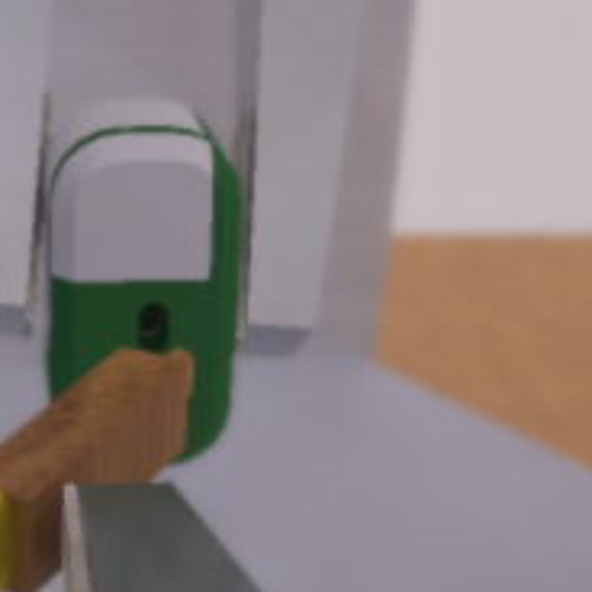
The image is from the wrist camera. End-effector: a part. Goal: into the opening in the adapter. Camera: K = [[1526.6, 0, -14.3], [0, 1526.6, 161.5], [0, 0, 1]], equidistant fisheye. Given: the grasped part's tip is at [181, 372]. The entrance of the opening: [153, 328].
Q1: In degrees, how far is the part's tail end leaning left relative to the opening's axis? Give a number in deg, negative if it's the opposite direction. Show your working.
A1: Tip at [181, 372]
30 mm back along its center line: [12, 522]
If it were straight, that would be at [236, 538]
The difference has a component of 210.1 px left
At about 13.75 px/mm, that's 210.1 / 13.75 = 15.3 mm
Its tail end leans asin(15.3 / 30) = 31° that way, so its tip points right
Answer: 31
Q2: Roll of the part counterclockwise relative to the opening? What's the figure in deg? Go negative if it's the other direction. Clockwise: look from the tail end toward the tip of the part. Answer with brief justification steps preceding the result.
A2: Across its tip, its midline runs from [169, 370] to [192, 375]
Matched to the opening, that would run from [169, 370] to [192, 375]
So it's rolled about 0°
Answer: 0
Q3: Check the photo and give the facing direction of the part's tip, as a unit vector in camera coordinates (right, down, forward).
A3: [0.52, -0.26, 0.82]
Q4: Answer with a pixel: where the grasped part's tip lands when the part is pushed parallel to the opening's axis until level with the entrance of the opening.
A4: [164, 323]
